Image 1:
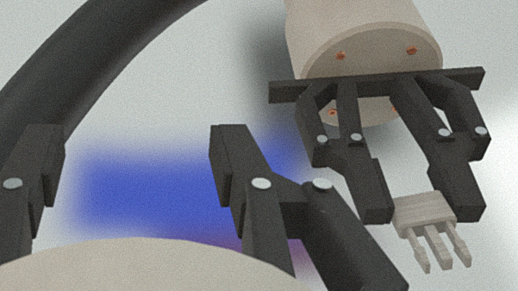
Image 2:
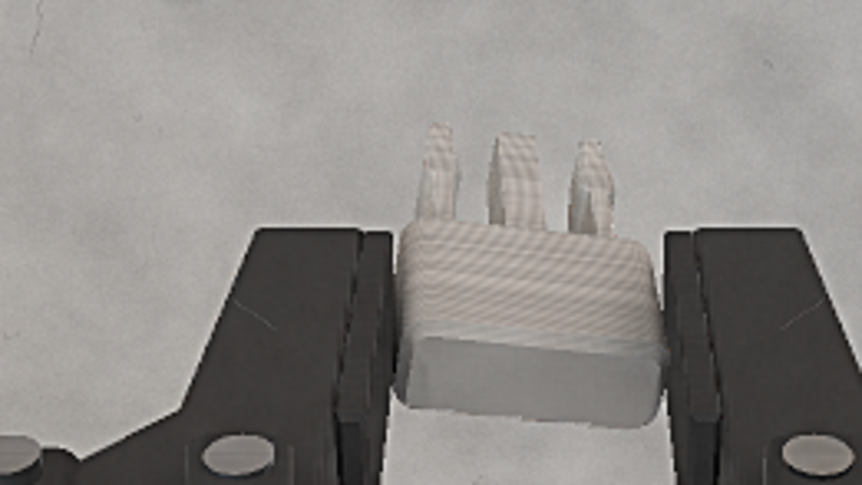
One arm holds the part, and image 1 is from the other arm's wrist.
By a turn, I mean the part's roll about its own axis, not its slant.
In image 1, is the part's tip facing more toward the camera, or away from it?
Toward
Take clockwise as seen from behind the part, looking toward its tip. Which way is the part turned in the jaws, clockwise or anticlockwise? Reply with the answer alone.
Clockwise
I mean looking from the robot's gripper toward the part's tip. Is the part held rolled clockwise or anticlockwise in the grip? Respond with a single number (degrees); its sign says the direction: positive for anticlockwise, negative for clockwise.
-10
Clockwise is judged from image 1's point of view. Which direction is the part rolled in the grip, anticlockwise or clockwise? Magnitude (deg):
10 degrees anticlockwise
